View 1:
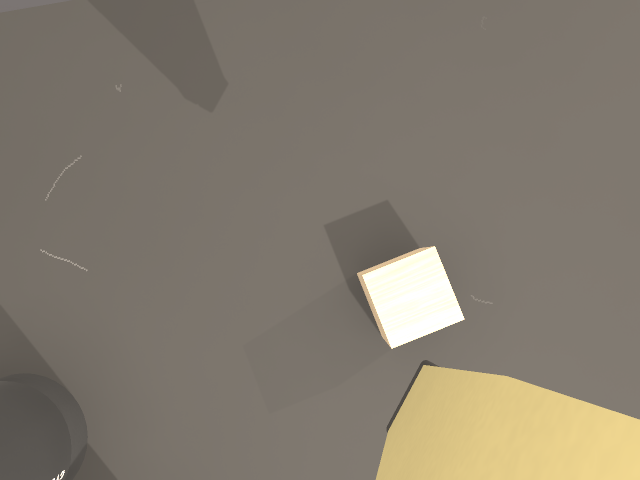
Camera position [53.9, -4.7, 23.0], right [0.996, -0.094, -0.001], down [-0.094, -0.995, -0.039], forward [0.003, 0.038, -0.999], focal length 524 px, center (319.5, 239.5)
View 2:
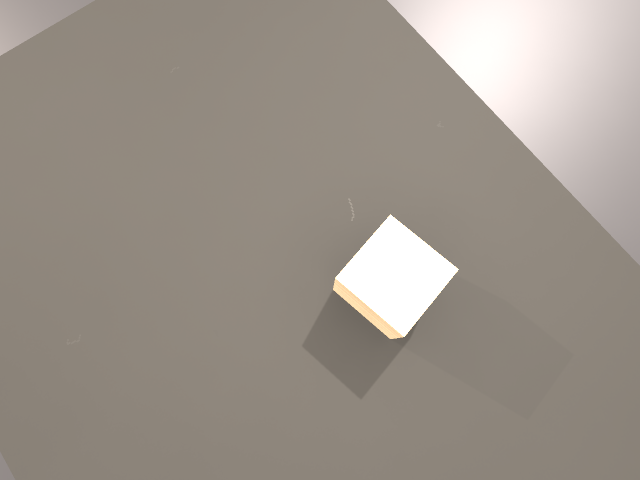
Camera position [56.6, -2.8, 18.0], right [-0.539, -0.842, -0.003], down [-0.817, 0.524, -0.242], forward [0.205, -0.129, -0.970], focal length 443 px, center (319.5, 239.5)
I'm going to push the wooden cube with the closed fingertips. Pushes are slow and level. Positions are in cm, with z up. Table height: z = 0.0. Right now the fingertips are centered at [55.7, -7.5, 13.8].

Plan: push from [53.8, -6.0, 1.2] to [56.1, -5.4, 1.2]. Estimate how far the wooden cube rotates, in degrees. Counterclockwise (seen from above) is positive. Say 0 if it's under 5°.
-36
